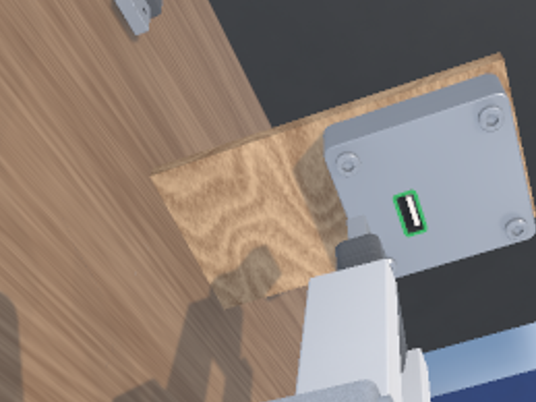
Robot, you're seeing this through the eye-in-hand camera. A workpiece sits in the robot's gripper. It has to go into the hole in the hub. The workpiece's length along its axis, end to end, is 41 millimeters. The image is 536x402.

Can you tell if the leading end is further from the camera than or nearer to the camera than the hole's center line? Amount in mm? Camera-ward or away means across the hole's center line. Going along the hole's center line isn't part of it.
12 mm nearer

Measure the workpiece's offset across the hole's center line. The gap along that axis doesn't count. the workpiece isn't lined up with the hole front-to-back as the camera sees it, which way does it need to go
back, away from the camera

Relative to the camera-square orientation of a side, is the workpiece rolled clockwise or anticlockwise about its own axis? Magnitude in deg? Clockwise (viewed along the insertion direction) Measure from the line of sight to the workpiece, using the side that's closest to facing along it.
12 degrees anticlockwise

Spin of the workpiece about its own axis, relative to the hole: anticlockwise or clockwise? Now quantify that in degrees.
0 degrees

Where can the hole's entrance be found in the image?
[410, 213]

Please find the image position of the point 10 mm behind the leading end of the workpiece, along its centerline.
[365, 260]

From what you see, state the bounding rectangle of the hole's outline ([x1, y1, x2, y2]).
[395, 192, 424, 234]

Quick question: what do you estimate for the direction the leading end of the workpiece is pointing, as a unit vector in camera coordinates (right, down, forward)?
[-0.07, -0.66, 0.75]

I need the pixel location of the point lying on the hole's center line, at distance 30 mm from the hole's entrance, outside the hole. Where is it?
[423, 277]

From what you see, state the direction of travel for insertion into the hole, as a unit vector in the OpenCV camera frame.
[-0.06, -0.62, 0.78]

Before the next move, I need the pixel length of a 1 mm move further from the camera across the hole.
3.1

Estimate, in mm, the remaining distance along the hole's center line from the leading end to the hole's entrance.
25 mm

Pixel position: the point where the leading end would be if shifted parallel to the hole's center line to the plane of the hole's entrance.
[357, 184]
